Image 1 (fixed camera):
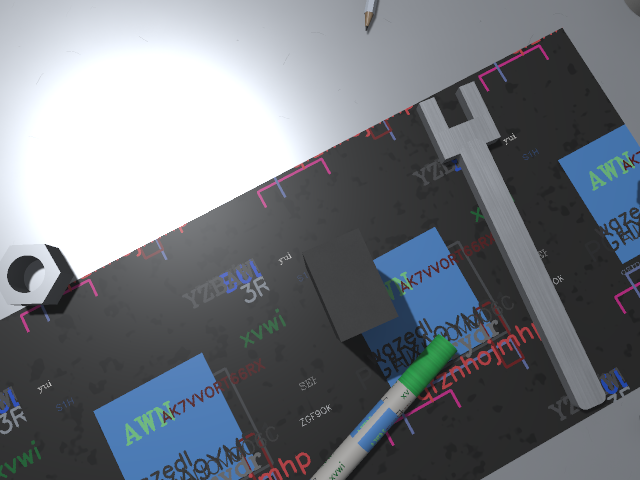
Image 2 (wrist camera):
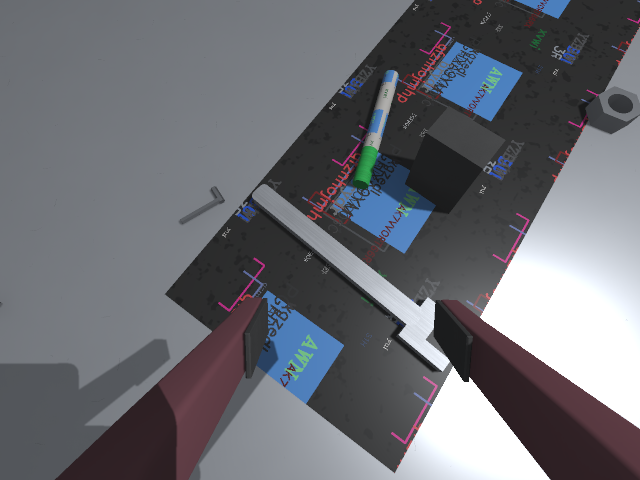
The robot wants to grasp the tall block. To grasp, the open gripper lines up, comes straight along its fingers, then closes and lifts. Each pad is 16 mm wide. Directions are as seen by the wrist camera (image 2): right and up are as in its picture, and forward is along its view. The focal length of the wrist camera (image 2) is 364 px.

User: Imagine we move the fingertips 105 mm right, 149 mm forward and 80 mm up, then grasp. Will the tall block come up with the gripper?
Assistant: No.
